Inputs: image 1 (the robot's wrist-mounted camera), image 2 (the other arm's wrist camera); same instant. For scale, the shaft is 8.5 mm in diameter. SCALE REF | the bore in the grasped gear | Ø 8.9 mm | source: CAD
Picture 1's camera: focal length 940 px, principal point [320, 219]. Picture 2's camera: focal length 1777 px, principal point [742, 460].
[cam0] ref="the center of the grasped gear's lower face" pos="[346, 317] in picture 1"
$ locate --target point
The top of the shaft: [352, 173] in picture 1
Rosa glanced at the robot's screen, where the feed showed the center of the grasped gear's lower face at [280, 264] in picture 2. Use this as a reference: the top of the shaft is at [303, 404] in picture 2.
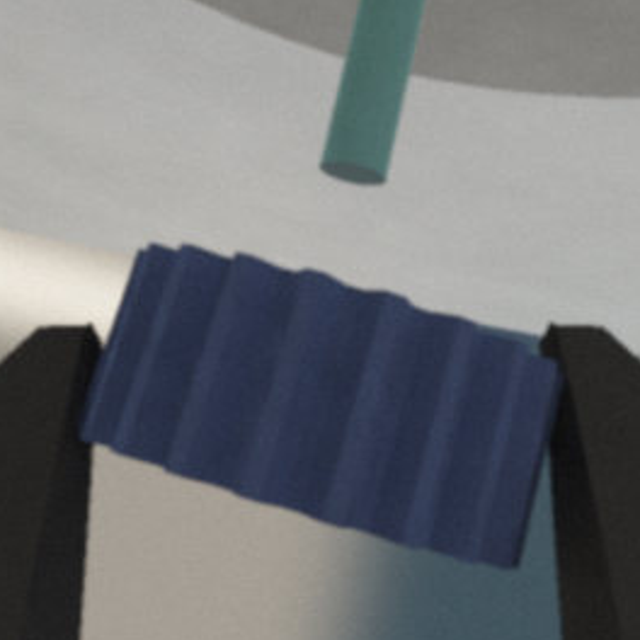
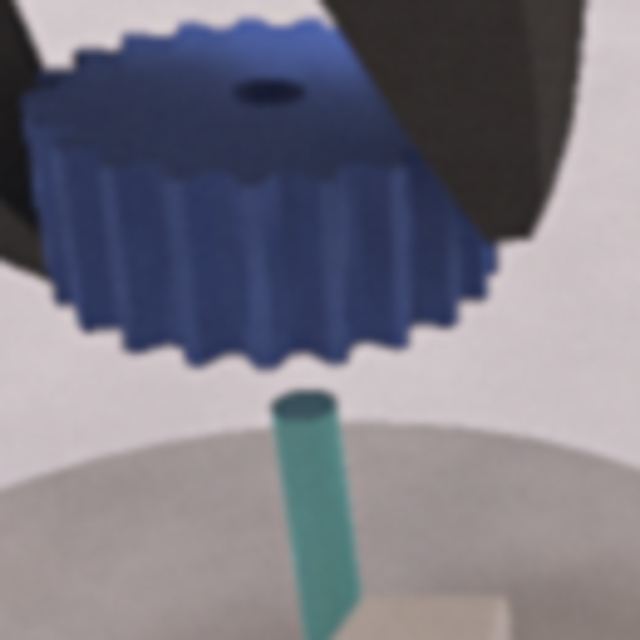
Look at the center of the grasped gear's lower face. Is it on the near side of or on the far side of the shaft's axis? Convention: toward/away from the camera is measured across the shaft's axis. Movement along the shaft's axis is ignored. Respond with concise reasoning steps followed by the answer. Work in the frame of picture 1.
Picture 1: leading end at [346, 317], shaft at [352, 173]
Picture 2: leading end at [280, 264], shaft at [303, 404]
Let g be the gap along the axis, d the offset away from picture 1's camera, and s the offset to the right in picture 1
s ≈ 3.2 mm
In picture 1 it looks 17.5 mm out along the axis: 0.96 g + 0.29 d = 17.5
In picture 2 it looks -0.5 mm across the axis (right is positive): 0.54 d - 0.84 s = -0.5
Solving: g = 17.0 mm, d = 4.1 mm
Answer: far side
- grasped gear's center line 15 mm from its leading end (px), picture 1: [311, 437]
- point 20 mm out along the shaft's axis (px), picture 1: [316, 331]
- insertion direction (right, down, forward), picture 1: [0.22, -0.95, 0.23]
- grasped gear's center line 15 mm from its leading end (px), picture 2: [271, 149]
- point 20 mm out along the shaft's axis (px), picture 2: [283, 259]
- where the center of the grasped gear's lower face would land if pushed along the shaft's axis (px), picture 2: [297, 385]
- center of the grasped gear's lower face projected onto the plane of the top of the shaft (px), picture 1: [375, 188]
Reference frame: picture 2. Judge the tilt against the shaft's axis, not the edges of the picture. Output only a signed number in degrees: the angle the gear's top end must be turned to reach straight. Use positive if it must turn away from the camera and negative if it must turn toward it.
2
